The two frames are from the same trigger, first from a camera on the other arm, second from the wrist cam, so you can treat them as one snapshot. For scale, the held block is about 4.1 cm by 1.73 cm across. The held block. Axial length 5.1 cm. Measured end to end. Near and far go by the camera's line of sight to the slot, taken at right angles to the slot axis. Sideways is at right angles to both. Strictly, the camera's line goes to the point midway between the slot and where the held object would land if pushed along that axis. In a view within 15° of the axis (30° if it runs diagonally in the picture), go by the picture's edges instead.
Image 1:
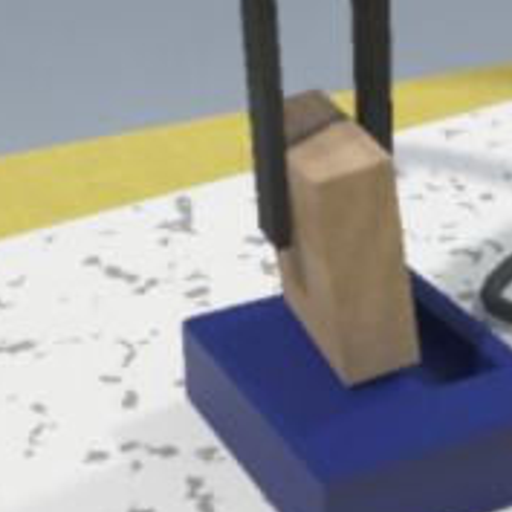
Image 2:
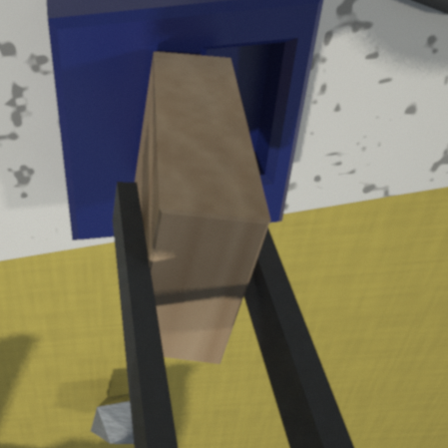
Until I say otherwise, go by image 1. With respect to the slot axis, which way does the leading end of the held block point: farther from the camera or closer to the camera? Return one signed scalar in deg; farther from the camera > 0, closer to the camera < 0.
5
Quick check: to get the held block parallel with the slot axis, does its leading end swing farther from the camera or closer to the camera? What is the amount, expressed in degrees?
Closer, 5°
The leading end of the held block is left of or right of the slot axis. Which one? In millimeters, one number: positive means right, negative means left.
-16
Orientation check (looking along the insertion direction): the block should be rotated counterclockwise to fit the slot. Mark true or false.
True
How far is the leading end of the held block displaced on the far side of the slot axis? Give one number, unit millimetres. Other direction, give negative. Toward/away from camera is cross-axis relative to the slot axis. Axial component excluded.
-5
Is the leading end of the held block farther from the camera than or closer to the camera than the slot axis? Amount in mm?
Closer, 5 mm
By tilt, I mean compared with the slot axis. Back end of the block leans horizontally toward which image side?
Left
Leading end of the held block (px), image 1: [348, 329]
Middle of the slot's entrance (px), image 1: [418, 330]
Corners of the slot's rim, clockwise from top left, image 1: [340, 300], [406, 282], [503, 362], [432, 383]
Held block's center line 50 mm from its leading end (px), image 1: [316, 133]
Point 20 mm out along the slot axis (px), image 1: [421, 253]
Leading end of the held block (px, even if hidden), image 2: [178, 124]
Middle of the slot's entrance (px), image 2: [240, 121]
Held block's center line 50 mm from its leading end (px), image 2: [193, 294]
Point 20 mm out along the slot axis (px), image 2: [266, 174]
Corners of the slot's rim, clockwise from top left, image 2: [208, 53], [288, 45], [267, 179], [199, 185]
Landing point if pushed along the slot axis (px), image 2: [175, 117]
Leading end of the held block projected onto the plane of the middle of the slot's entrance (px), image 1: [348, 340]
